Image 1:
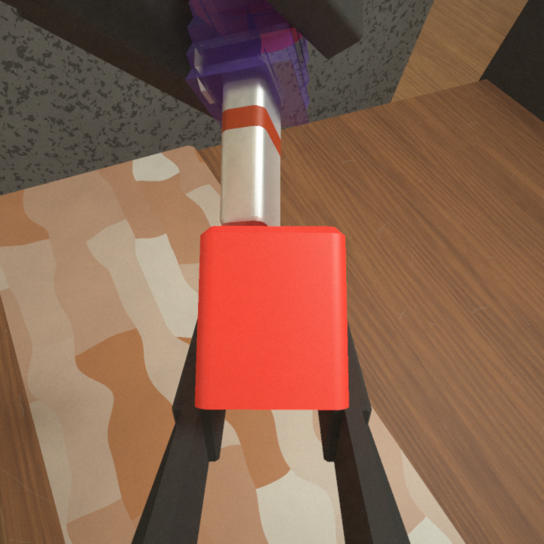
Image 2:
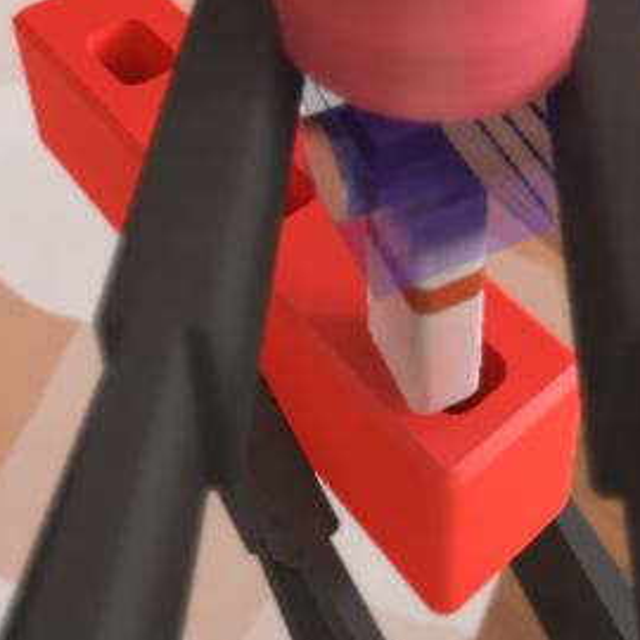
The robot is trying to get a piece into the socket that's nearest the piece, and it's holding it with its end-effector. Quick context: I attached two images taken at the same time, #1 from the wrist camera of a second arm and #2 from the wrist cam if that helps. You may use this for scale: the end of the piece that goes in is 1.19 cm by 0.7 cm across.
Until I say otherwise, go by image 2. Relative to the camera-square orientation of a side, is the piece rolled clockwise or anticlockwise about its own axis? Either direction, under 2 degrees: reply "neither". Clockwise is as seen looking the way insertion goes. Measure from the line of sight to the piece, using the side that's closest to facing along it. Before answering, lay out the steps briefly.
Across its tip, its midline runs from (390, 370) to (453, 342)
Square to the camera, that would run from (387, 356) to (457, 356)
So it's rolled about 27° anticlockwise
Answer: anticlockwise

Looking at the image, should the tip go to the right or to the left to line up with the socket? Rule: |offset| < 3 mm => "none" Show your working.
Tip at (422, 356), socket at (438, 350)
Gap along the axis ≈ 1.7 mm
Pushed straight in, it lands at (422, 367)
Its miss has a component of 16.1 px to the left
Scale that way ≈ 10.37 px/mm
Offset = 16.1 / 10.37 = 1.6 mm
Answer: none

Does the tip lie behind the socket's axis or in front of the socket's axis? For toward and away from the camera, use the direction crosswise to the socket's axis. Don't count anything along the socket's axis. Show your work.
Image 2: tip at (422, 356), socket at (438, 350)
Image 1: tip at (252, 231), socket at (267, 242)
Let g be the gap along the axis, d the offset away from image 2's camera, and s the offset to the right in image 2
s ≈ -1.5 mm
In image 2 it looks -0.6 mm out along the axis: 0.59 g + 0.81 d + 0.01 s = -0.6
In image 1 it looks 1.8 mm out along the axis: 0.97 g - 0.16 d + 0.15 s = 1.8
Solving: g = 1.8 mm, d = -2.0 mm
Answer: in front

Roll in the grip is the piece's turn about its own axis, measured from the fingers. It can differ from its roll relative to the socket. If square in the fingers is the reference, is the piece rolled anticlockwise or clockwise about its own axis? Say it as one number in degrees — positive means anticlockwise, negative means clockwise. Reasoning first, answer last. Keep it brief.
Across its tip, its midline runs from (390, 370) to (453, 342)
Square in the fingers, that would run from (387, 355) to (457, 356)
So it's rolled about 27° anticlockwise
Answer: 27

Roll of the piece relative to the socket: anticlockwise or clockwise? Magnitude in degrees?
15 degrees clockwise
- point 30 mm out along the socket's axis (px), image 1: (268, 69)
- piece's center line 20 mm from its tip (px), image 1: (253, 113)
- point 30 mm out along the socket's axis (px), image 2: (444, 119)
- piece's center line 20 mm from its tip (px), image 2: (424, 207)
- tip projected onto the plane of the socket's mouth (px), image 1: (251, 242)
